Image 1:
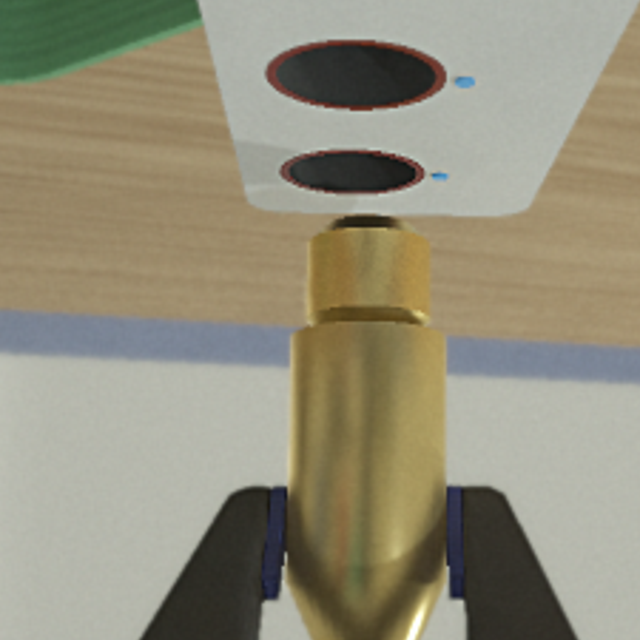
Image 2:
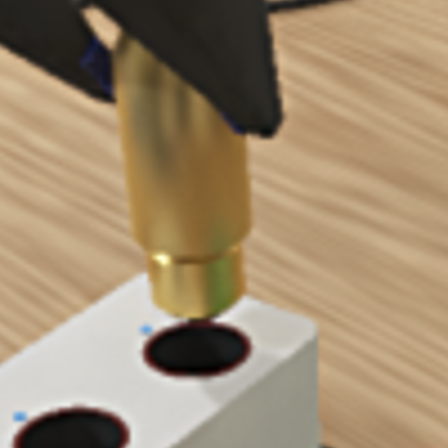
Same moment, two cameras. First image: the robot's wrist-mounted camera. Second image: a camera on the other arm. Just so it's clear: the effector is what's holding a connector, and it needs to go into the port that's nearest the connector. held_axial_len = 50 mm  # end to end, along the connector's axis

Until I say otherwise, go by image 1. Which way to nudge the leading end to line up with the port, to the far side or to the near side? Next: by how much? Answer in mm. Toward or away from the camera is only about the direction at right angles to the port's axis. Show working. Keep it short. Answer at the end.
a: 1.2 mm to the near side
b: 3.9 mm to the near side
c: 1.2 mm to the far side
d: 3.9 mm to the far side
Image 1: leading end at (369, 228), port at (352, 173)
Image 2: leading end at (199, 303), port at (196, 349)
Let g be the gap along the axis, d the offset away from image 1's camera, and s the offset to the right in image 1
s ≈ 2.1 mm
In image 1 it looks 6.7 mm out along the axis: 0.95 g + 0.31 d = 6.7
In image 2 it looks 0.9 mm across the axis (right is positive): 0.64 d - 0.77 s = 0.9
Solving: g = 5.8 mm, d = 3.9 mm
Answer: b
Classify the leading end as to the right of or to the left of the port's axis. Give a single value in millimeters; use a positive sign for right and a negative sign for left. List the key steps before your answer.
Leading end at (369, 228), port at (352, 173)
Gap along the axis ≈ 5.8 mm
Pushed straight in, it lands at (369, 183)
Its miss has a component of 17.0 px right
Scale that way ≈ 8.15 px/mm
Offset = 17.0 / 8.15 = 2.1 mm
Answer: 2.1
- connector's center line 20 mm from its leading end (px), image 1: (368, 387)
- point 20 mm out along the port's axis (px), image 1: (351, 335)
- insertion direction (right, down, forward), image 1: [-0.01, -0.99, 0.17]
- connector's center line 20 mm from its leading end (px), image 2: (188, 192)
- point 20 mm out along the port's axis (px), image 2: (188, 237)
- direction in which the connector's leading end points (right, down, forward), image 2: [0.09, 0.80, 0.60]
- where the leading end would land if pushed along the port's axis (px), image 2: (201, 334)
